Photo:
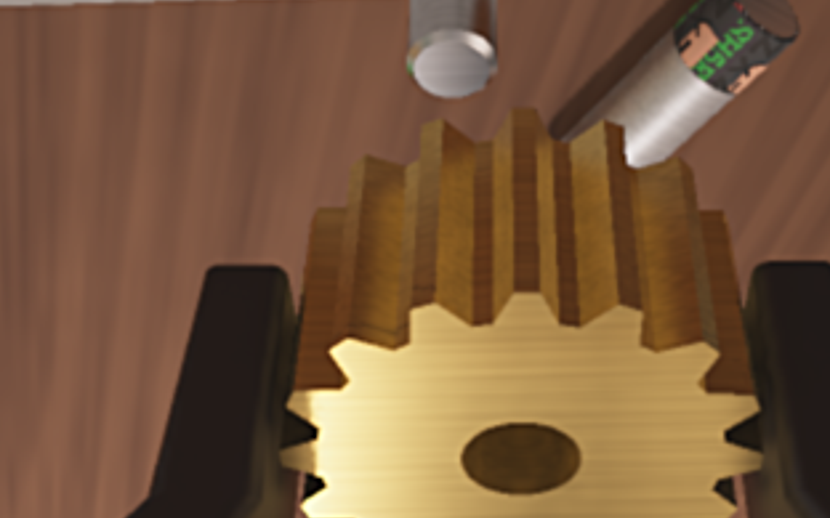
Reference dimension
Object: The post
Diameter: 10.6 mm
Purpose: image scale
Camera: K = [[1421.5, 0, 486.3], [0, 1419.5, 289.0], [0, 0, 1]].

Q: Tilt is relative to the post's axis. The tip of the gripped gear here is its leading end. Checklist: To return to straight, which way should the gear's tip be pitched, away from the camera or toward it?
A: The tip should be pitched 6° toward the camera.
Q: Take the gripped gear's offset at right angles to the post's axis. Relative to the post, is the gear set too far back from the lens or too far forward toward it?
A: Too far back from the lens, 2 mm.
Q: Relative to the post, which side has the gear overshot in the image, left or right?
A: Right
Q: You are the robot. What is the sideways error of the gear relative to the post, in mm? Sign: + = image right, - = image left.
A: +8 mm
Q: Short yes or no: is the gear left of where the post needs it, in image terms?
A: No
